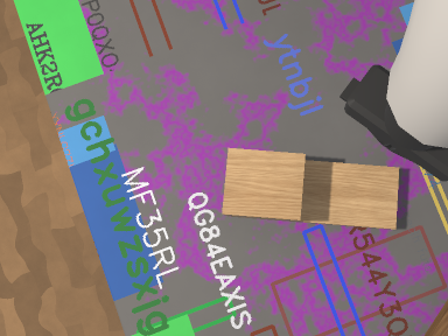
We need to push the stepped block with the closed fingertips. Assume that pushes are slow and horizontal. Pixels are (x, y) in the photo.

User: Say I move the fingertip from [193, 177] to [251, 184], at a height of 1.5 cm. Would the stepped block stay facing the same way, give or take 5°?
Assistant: Yes.
